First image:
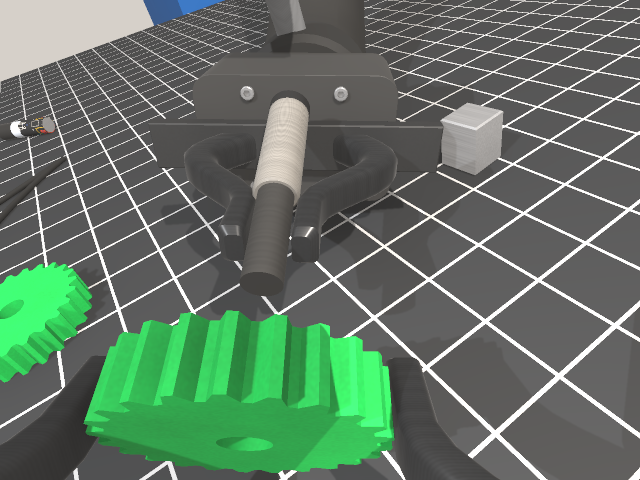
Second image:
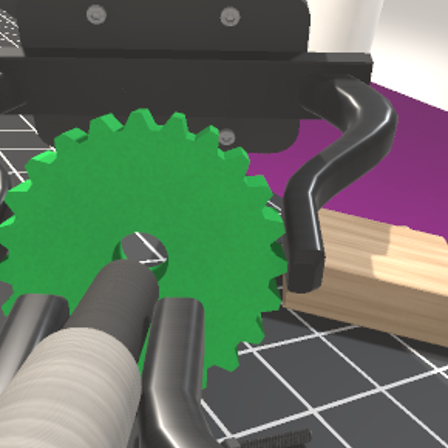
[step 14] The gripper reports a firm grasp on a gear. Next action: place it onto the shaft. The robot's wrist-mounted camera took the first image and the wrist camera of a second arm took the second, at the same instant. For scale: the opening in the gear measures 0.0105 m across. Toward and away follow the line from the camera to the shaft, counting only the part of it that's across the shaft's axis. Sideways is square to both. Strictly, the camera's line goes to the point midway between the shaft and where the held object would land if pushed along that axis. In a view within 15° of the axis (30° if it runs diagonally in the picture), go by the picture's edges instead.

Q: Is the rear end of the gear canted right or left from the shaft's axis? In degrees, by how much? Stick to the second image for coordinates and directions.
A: Left, 1 degree
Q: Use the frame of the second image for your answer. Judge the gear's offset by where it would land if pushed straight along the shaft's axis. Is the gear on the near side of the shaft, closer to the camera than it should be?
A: No
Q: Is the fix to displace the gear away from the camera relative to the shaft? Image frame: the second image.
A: No
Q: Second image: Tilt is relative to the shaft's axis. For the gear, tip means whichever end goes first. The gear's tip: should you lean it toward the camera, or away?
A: away
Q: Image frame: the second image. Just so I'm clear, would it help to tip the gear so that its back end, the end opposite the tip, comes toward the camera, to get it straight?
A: Yes
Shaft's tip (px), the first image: x=261, y=284
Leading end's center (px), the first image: x=252, y=376
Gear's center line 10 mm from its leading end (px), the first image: x=246, y=428
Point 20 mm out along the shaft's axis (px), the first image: x=248, y=367
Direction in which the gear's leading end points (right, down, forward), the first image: [0.01, -0.78, 0.63]
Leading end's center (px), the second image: x=140, y=260
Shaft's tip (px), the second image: x=126, y=291
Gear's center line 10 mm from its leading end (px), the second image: x=145, y=246
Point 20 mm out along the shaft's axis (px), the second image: x=143, y=253
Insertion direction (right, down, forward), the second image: [-0.02, 0.11, -0.99]
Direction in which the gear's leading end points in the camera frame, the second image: [0.01, 0.09, -1.00]
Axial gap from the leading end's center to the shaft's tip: 21.1 mm
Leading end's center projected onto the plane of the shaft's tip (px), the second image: x=120, y=301
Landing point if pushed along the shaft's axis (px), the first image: x=266, y=288
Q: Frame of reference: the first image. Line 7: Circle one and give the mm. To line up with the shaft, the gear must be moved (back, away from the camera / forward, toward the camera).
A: Forward, toward the camera, 1.4 mm
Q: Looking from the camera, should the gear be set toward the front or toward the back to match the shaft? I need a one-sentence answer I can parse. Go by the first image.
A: It should be set toward the front.
